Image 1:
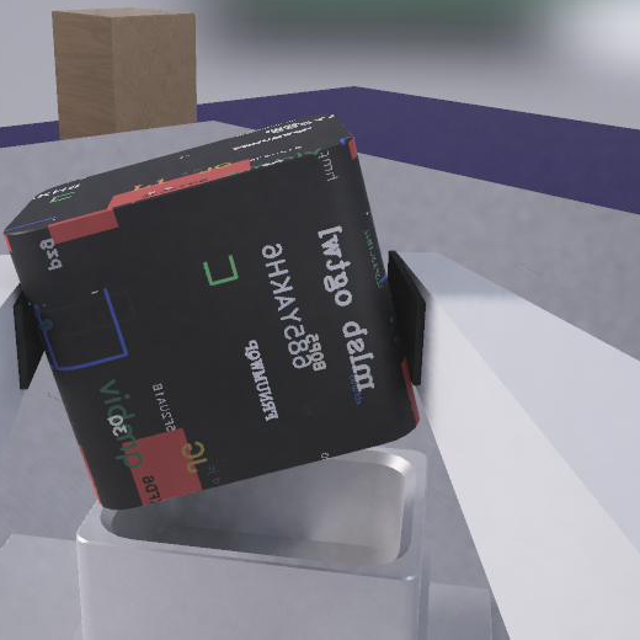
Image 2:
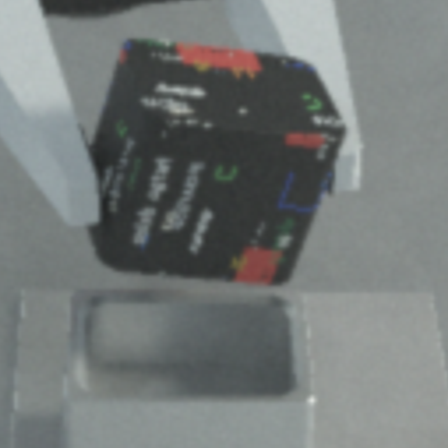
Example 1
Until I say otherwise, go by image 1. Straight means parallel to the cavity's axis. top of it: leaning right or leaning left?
left

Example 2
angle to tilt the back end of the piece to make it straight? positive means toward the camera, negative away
+2°

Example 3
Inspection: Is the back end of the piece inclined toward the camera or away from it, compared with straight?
The back end is inclined 2° away from the camera.

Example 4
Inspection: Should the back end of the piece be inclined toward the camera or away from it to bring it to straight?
The back end should be inclined 2° toward the camera.

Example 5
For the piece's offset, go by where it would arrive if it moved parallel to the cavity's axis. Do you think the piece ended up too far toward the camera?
Yes

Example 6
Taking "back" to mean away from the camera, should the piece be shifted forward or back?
back

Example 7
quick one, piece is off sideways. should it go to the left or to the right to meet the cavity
to the right

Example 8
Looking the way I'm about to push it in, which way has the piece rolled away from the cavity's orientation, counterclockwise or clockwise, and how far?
Counterclockwise, 13°.

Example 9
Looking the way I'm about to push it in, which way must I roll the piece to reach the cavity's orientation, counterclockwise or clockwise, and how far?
Clockwise, 13°.
